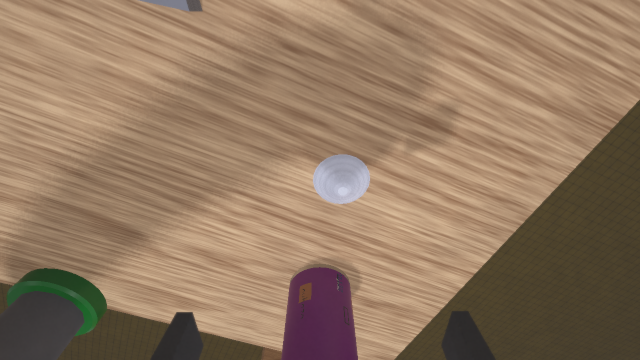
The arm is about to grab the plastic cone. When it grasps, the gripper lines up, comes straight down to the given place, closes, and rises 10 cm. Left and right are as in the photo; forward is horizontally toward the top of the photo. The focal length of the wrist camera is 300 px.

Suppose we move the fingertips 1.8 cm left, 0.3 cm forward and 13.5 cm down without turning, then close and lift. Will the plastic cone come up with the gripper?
No.

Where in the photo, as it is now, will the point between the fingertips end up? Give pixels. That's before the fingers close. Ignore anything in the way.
(298, 171)
